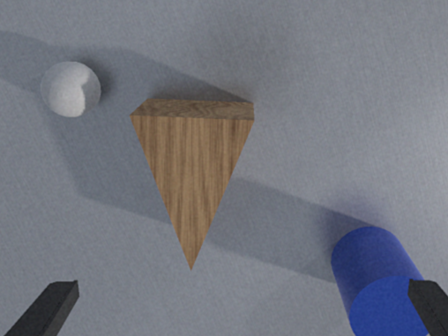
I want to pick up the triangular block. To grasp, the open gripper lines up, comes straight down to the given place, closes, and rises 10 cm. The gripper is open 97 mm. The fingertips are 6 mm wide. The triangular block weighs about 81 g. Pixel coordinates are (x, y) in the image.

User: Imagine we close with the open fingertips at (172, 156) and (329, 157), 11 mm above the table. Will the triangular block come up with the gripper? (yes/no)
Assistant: no
